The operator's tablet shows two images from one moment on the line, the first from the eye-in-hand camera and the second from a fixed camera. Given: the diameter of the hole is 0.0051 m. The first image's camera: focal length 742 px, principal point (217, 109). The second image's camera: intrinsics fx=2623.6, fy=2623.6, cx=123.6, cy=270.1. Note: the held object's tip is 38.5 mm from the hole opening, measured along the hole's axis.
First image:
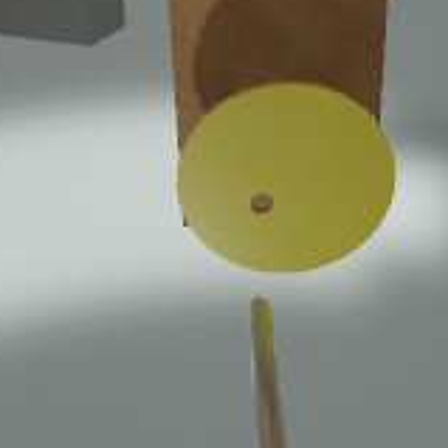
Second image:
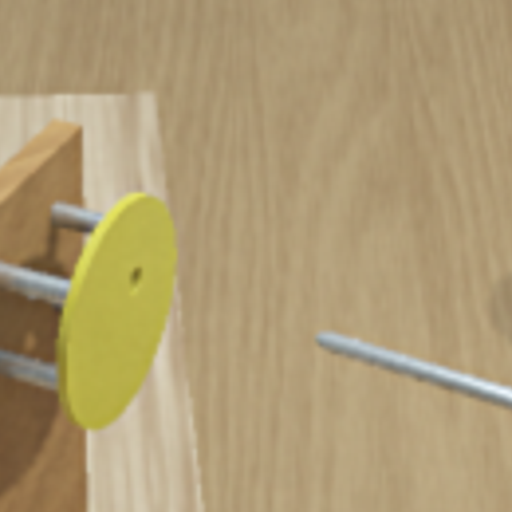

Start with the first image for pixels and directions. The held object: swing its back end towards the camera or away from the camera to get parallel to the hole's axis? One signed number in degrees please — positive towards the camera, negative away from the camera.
-3

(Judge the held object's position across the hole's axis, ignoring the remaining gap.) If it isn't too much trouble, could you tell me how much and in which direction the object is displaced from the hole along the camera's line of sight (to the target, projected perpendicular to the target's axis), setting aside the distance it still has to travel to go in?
4.2 mm toward the camera

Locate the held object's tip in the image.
(258, 301)

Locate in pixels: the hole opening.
(261, 203)

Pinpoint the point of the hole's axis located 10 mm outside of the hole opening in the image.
(264, 228)

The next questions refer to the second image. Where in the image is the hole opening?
(135, 280)

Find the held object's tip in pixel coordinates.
(317, 338)

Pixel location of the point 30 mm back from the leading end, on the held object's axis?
(460, 383)

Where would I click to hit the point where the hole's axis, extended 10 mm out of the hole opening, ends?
(180, 292)

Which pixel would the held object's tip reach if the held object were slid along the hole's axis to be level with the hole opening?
(141, 290)

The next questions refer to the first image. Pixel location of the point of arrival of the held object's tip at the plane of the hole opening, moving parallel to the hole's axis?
(248, 188)
